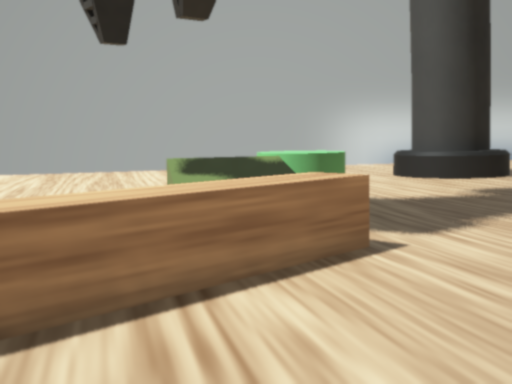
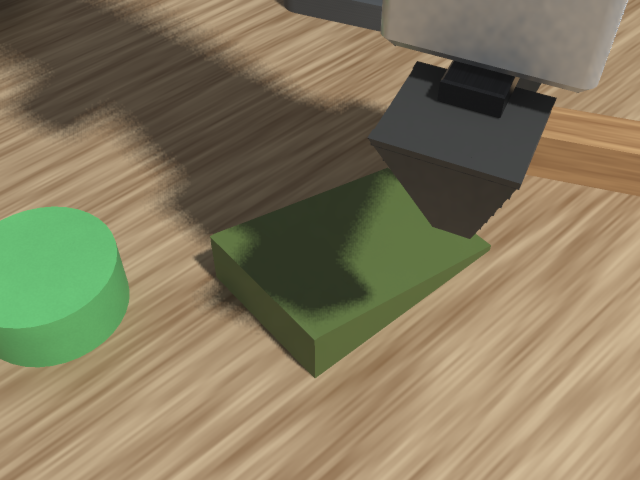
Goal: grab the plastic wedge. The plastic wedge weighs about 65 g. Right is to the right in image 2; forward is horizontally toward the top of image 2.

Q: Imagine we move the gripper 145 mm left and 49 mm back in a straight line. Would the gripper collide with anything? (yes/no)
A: no
